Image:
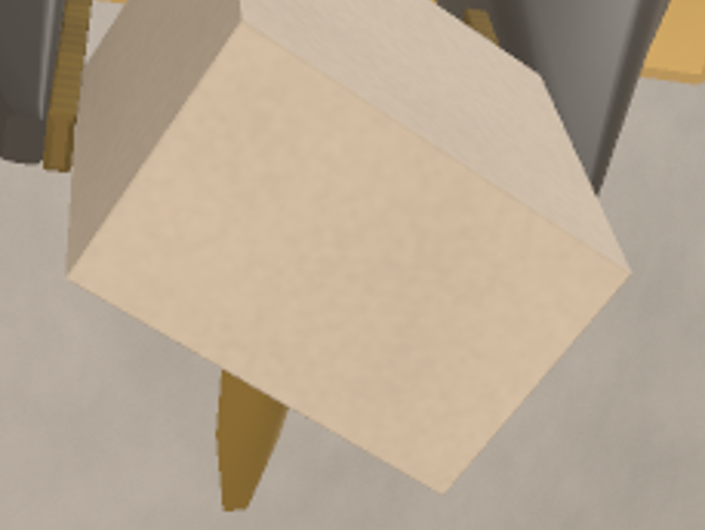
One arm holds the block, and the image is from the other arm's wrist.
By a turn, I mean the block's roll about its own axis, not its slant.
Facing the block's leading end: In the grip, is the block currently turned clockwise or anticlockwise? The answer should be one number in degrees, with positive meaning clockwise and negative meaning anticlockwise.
26

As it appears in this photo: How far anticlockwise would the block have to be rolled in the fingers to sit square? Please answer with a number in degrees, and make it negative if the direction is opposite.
26

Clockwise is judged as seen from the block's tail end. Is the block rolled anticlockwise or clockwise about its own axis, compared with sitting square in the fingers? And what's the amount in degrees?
26° anticlockwise

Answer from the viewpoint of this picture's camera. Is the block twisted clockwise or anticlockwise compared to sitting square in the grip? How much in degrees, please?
26° clockwise
